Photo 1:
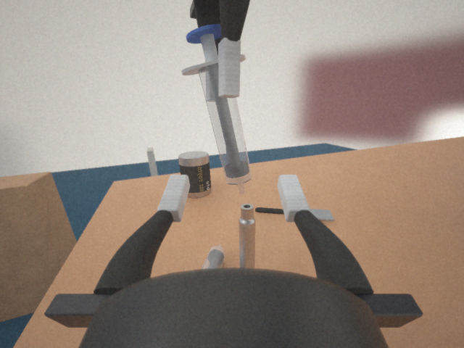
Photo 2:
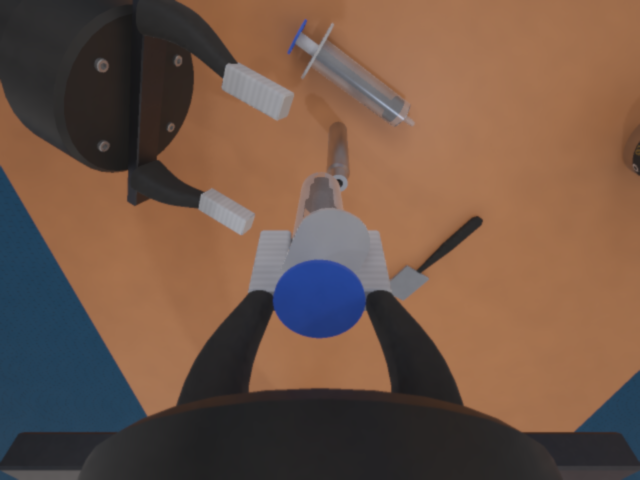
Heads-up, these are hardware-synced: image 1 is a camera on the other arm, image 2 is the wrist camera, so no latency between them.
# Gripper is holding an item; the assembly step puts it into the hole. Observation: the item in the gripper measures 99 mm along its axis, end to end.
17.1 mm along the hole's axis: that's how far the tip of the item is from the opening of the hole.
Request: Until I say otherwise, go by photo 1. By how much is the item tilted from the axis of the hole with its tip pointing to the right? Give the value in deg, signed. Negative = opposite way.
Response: +11
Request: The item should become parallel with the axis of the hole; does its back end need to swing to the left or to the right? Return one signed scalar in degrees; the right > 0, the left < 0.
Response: +11
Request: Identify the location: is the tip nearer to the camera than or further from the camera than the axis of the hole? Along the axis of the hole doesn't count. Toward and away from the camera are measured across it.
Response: nearer
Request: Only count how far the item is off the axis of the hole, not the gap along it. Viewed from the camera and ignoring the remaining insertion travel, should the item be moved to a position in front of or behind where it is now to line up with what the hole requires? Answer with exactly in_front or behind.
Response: behind
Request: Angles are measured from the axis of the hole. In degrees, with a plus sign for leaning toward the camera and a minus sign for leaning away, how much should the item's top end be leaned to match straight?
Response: -3°
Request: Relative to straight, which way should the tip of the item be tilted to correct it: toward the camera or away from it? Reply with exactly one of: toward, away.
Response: toward
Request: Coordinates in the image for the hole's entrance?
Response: [247, 206]
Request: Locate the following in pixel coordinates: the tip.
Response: [242, 193]
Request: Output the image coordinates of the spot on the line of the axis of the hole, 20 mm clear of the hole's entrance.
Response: [246, 183]
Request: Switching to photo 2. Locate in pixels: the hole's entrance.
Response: [338, 183]
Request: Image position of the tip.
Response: [320, 184]
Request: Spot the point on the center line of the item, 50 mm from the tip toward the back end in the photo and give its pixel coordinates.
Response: [320, 223]
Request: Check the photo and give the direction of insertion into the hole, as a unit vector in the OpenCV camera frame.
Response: [0.04, -0.60, 0.80]
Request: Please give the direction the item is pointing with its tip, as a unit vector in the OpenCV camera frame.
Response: [0.01, -0.44, 0.90]
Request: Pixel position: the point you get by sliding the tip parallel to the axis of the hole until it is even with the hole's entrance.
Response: [322, 169]
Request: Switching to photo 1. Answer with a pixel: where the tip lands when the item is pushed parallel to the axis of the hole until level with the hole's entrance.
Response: [242, 213]
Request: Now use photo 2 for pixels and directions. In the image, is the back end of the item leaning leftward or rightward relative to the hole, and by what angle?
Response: Rightward, 2°
